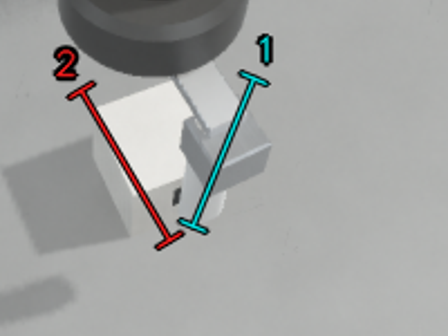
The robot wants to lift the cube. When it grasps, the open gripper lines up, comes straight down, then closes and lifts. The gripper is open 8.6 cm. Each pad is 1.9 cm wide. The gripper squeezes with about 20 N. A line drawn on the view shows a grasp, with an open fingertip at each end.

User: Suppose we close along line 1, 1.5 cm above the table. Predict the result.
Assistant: It slips out as the fingers close.
